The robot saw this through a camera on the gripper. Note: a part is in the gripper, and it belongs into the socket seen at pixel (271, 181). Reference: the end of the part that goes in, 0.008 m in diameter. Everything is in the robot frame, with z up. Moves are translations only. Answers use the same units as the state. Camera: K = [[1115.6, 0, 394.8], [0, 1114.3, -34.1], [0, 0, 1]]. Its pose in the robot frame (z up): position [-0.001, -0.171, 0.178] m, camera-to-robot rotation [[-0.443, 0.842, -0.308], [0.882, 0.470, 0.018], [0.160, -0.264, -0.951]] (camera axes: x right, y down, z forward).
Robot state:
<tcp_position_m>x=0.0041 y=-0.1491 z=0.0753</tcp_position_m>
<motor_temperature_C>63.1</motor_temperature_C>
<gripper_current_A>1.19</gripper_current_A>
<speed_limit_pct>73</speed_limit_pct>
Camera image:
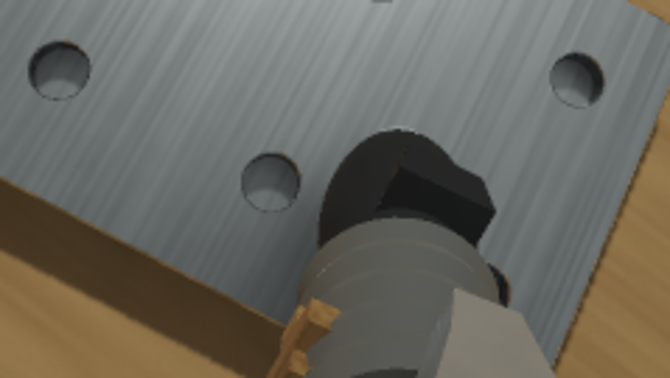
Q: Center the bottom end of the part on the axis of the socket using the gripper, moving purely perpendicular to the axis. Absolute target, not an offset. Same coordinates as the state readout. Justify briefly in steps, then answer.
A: Now at x=0.0041 y=-0.1491 z=0.0753
Move by x=0.0101 y=-0.0132 z=0.0000
x: 0.0041 + 0.0101 = 0.0142
y: -0.1491 - 0.0132 = -0.1623
z: 0.0753 + 0.0000 = 0.0753
Answer: x=0.0142 y=-0.1623 z=0.0753
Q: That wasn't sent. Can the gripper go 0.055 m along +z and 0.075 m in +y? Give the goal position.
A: x=0.0041 y=-0.0741 z=0.1303
